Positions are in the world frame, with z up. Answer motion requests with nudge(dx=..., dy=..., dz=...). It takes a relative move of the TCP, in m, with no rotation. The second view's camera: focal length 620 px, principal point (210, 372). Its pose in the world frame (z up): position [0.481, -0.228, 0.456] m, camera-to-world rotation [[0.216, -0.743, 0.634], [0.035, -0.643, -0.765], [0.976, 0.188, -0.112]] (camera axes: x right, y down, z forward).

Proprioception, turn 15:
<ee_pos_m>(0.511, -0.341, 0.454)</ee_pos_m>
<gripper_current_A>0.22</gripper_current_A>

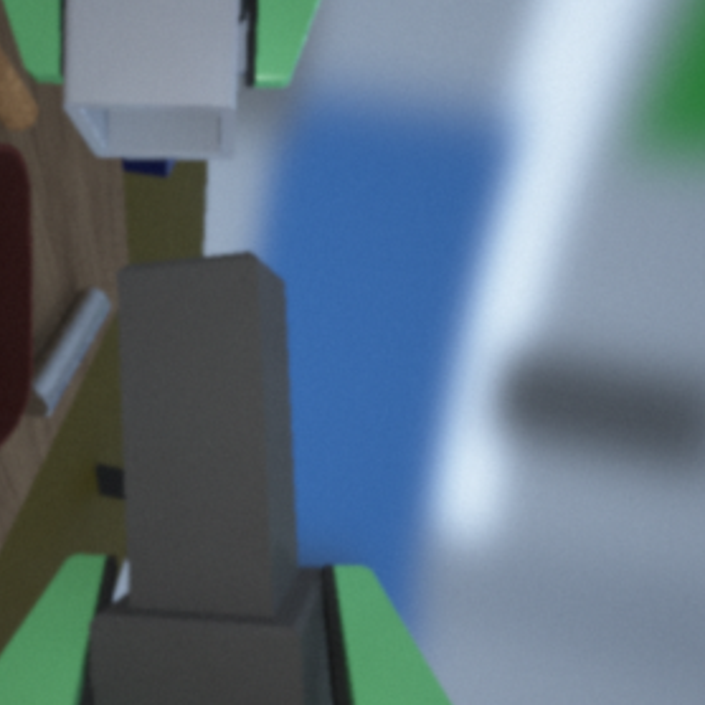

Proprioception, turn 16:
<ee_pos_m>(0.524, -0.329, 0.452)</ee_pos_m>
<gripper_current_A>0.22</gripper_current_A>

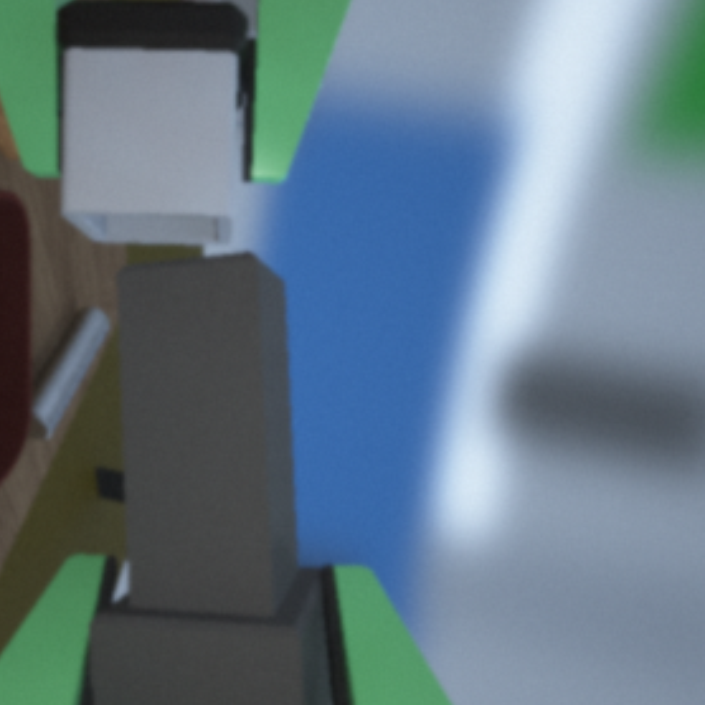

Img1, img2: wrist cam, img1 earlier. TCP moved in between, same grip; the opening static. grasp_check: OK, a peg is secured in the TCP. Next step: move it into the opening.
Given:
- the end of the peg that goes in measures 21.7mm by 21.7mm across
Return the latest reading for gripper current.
0.22 A
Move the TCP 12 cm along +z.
nudge(dx=0.000, dy=0.000, dz=0.120)
